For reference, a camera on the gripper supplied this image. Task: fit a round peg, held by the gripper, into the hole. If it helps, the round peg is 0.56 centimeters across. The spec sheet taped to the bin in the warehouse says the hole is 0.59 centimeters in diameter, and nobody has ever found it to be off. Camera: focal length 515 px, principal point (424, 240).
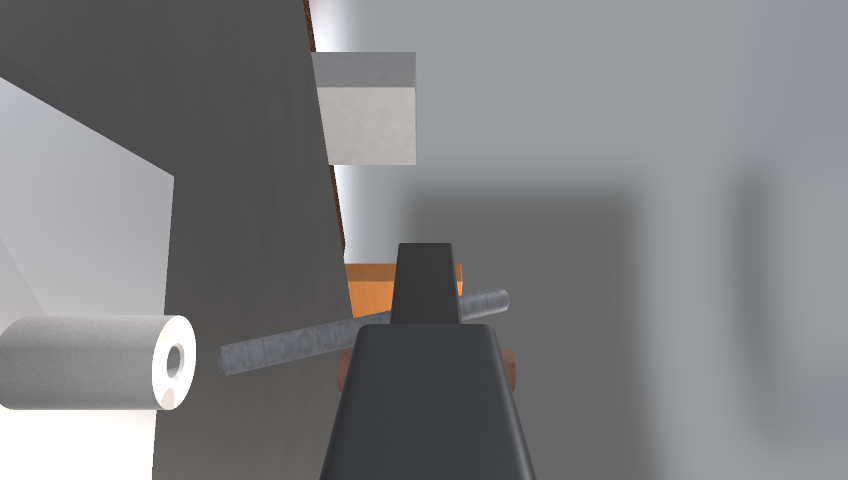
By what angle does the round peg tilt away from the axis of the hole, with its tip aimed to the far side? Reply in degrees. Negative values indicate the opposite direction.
-17

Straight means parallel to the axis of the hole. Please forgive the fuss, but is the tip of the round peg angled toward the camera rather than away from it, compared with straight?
Yes

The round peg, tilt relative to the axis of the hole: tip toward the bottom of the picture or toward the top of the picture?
down

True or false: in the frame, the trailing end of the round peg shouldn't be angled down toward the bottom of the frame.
False
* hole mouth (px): (175, 361)
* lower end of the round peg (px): (217, 362)
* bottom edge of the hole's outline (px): (174, 378)
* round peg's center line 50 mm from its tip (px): (459, 308)
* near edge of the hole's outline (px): (168, 361)
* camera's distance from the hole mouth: 11.0 cm
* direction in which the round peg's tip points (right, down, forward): [-0.93, 0.16, -0.34]
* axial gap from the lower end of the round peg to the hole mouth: 7.8 mm
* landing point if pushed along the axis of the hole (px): (175, 362)
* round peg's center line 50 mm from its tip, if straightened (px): (484, 362)
